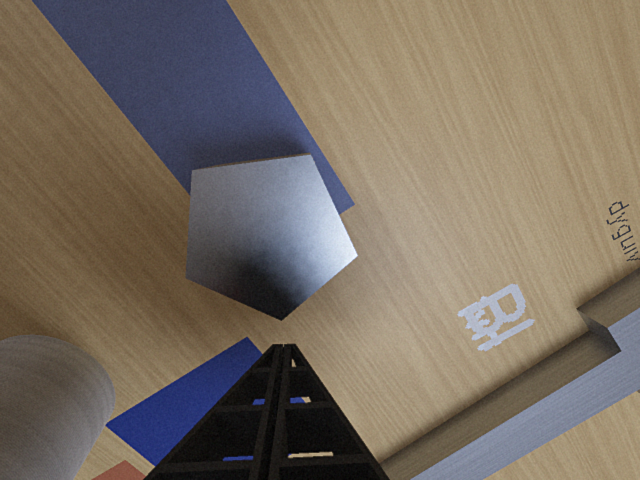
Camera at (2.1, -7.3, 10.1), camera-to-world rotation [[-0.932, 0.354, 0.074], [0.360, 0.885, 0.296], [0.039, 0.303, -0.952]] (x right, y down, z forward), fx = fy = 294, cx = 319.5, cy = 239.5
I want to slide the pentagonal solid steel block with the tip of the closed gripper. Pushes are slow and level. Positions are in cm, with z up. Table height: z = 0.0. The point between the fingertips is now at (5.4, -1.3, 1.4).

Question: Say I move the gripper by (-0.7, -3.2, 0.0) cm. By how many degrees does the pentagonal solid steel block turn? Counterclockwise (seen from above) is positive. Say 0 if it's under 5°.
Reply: 0

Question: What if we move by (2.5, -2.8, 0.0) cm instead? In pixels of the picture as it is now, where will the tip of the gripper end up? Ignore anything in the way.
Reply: (178, 308)
